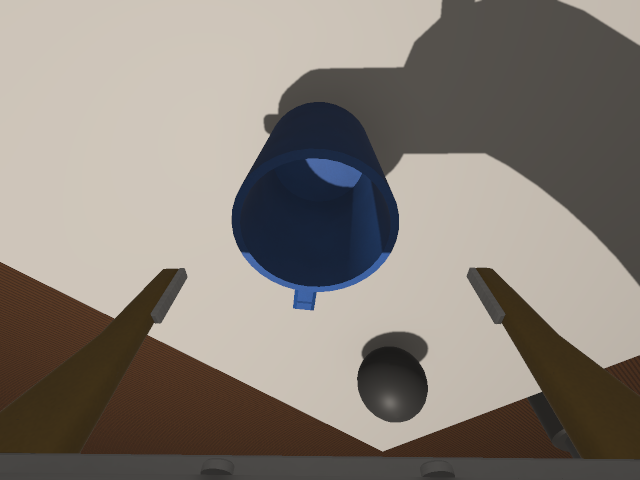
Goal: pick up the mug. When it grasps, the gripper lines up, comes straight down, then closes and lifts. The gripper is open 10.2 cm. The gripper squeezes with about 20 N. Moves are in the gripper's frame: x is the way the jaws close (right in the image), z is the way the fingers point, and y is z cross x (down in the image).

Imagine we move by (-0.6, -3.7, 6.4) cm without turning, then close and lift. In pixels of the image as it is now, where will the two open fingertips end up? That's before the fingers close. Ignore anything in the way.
(205, 125) and (420, 123)

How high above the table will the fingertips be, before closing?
4.9 cm

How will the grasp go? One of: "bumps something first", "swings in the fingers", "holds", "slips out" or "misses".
slips out

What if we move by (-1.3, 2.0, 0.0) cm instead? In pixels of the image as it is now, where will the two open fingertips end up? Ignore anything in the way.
(168, 309) and (422, 309)

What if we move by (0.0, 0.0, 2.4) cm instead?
(207, 236) and (445, 235)

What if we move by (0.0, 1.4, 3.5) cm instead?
(221, 247) and (431, 246)

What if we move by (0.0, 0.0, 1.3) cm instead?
(198, 251) and (454, 250)

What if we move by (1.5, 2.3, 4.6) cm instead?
(258, 249) and (449, 249)

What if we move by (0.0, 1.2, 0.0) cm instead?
(195, 296) and (458, 296)

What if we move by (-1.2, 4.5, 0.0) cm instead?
(187, 348) and (414, 349)
